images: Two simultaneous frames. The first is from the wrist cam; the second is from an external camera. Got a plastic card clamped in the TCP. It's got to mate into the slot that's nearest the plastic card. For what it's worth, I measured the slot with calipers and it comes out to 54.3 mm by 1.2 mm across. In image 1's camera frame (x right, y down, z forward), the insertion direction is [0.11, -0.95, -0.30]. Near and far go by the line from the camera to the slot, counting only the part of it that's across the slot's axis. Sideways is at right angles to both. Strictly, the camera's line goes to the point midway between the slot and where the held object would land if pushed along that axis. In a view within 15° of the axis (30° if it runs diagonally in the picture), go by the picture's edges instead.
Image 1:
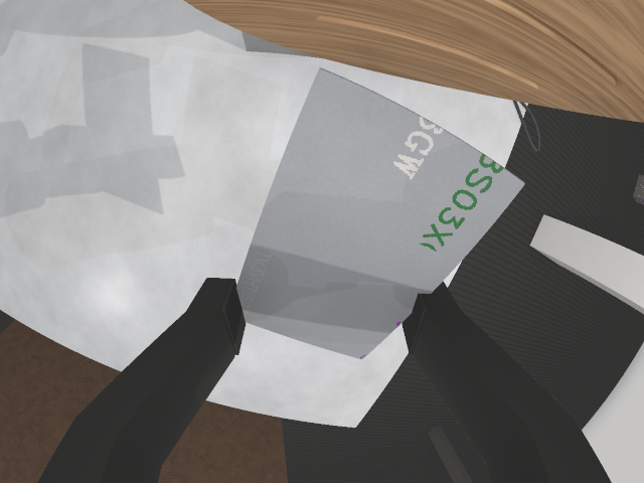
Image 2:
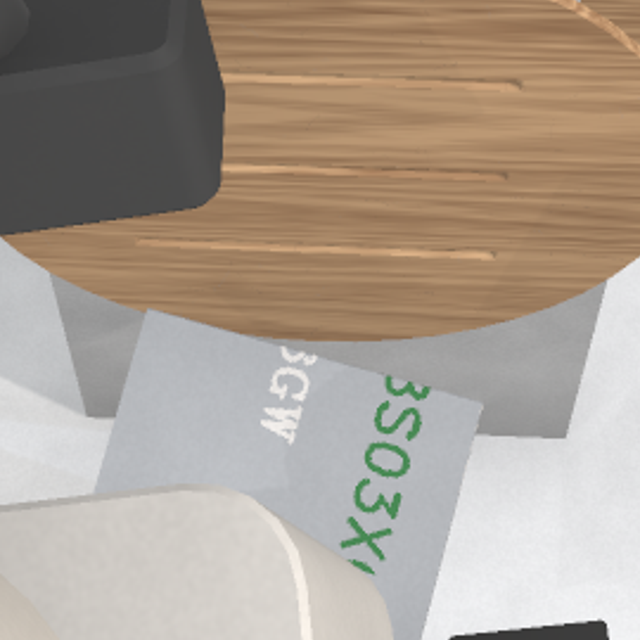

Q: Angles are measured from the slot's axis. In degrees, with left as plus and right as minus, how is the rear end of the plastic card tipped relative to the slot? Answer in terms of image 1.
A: +24°
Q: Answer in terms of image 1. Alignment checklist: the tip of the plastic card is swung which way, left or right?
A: right
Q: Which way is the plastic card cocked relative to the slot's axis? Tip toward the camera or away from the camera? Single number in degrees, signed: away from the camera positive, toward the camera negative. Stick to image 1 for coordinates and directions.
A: -14
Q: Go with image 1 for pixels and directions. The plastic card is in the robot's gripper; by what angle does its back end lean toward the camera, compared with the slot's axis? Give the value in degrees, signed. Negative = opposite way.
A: -14
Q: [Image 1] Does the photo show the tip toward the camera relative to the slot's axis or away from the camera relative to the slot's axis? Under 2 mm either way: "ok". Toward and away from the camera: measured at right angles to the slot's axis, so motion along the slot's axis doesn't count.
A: away
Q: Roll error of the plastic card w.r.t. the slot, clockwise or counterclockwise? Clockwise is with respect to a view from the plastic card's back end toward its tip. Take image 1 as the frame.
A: counterclockwise
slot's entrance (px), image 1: [452, 50]
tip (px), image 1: [438, 126]
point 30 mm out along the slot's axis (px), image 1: [435, 191]
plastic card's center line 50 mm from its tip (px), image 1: [339, 279]
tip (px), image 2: [310, 353]
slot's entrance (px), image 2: [314, 248]
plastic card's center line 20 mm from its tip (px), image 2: [274, 483]
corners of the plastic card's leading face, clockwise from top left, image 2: [155, 309], [473, 399], [474, 400], [157, 310]
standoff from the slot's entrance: 16.4 mm
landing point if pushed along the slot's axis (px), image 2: [315, 257]
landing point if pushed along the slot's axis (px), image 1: [445, 53]
